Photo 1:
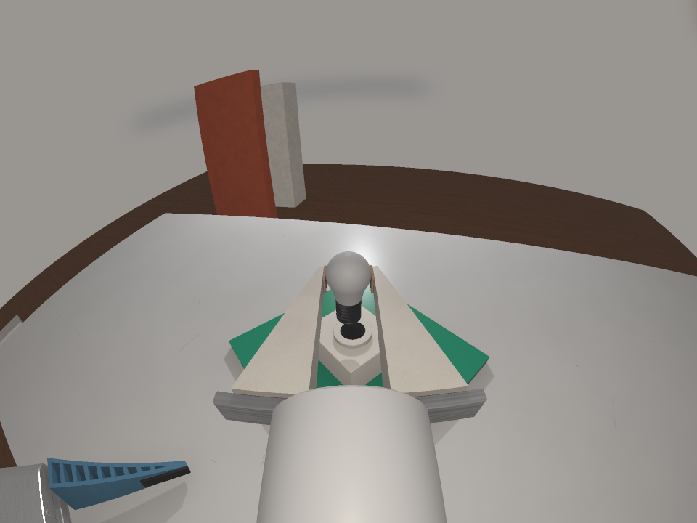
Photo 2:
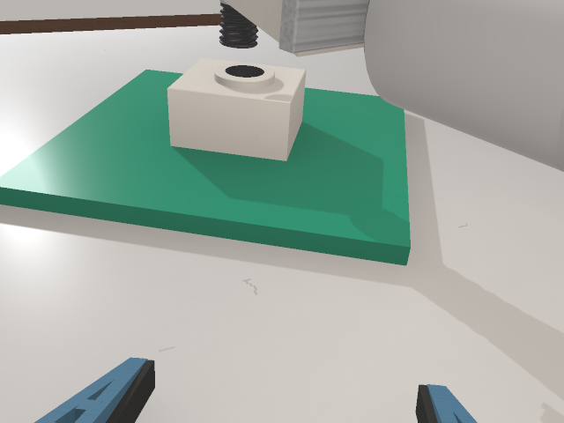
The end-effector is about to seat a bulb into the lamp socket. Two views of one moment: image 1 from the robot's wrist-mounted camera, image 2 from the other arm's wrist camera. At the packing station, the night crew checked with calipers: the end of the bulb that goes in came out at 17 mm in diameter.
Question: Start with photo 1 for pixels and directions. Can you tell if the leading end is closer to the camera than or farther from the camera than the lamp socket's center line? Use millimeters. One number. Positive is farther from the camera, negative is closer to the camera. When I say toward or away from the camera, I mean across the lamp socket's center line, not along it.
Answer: 2
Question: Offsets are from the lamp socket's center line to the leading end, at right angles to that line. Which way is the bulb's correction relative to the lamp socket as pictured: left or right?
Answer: Right
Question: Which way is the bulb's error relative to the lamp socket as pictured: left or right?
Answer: Left
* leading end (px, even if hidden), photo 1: [348, 316]
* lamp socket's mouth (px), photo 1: [352, 330]
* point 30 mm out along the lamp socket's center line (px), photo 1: [351, 297]
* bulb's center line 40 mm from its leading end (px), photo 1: [348, 266]
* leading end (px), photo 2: [238, 43]
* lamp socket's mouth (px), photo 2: [244, 71]
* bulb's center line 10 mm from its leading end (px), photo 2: [239, 20]
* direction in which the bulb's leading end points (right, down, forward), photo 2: [-0.08, 0.86, 0.50]
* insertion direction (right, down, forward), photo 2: [-0.06, 0.85, 0.53]
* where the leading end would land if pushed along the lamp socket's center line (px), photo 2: [238, 70]
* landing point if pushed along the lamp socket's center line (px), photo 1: [349, 328]
